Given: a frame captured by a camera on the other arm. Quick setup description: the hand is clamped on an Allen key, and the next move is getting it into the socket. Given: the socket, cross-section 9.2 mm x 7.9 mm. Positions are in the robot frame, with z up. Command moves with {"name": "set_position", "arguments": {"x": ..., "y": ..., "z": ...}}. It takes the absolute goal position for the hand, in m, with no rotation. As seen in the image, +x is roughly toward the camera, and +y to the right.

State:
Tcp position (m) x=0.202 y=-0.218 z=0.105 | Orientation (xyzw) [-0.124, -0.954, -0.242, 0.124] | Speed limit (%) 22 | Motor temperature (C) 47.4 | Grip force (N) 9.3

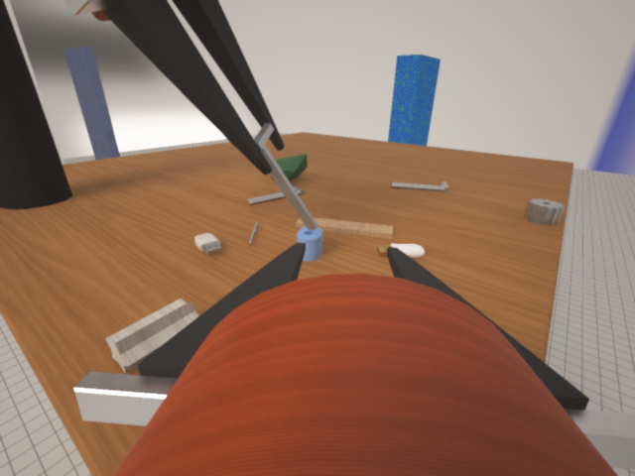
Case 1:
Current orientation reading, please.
[-0.124, -0.954, -0.242, 0.124]
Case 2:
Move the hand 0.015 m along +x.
{"name": "set_position", "arguments": {"x": 0.217, "y": -0.218, "z": 0.105}}
